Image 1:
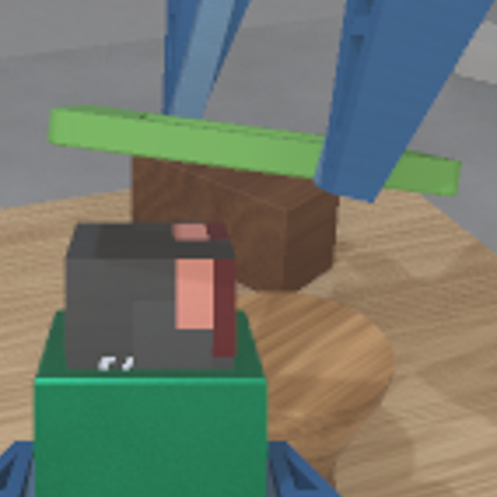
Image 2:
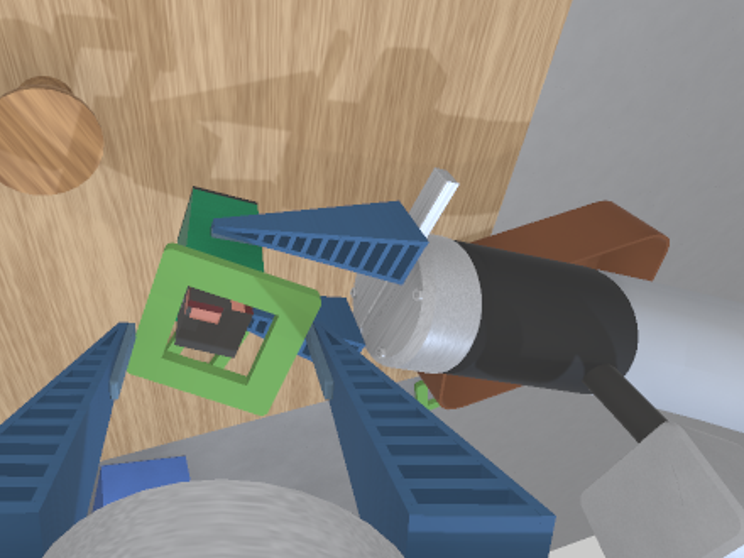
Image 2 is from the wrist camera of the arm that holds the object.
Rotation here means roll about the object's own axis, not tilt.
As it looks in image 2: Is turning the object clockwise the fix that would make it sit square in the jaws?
No
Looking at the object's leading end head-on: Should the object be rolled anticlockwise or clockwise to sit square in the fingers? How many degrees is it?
Clockwise, 19 degrees
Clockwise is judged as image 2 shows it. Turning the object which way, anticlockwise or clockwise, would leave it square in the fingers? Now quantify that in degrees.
Anticlockwise, 19 degrees
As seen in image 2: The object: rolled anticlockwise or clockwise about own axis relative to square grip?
Clockwise
